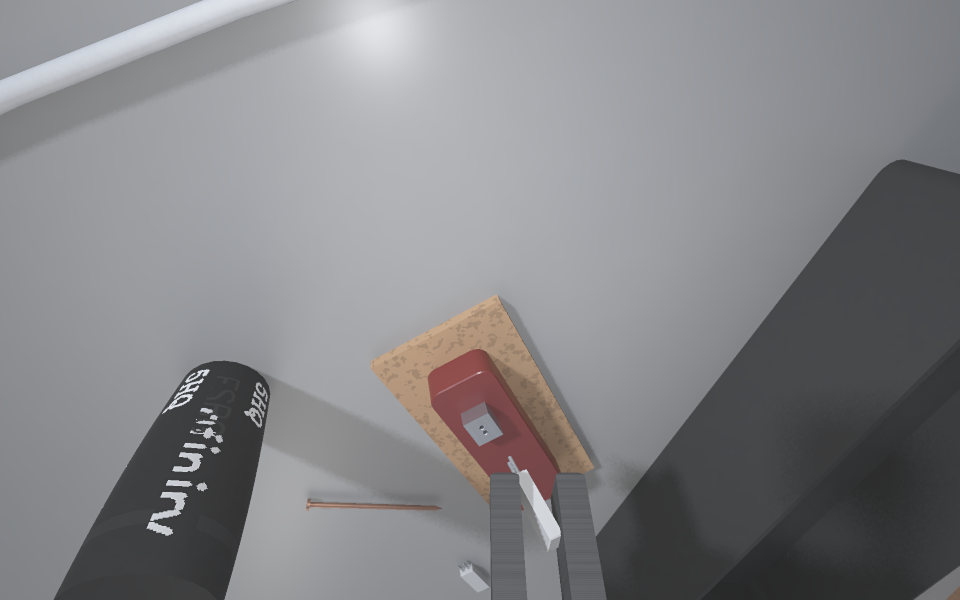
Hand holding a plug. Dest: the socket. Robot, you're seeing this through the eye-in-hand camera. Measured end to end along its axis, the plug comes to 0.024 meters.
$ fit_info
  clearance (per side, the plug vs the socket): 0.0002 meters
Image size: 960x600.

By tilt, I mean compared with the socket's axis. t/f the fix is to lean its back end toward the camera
true
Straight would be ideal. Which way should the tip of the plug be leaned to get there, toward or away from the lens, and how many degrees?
Away from the lens, 8°
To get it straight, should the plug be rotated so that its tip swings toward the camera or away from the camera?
Away from the camera
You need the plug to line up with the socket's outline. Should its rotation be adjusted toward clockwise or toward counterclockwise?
It should be adjusted toward counterclockwise.
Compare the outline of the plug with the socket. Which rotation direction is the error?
Clockwise
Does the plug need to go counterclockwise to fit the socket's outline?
Yes
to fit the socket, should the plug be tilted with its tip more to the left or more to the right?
right
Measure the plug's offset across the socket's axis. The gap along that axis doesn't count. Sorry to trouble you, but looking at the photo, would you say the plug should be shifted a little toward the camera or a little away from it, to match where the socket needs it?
away
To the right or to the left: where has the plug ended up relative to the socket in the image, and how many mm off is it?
To the right, 4.6 mm
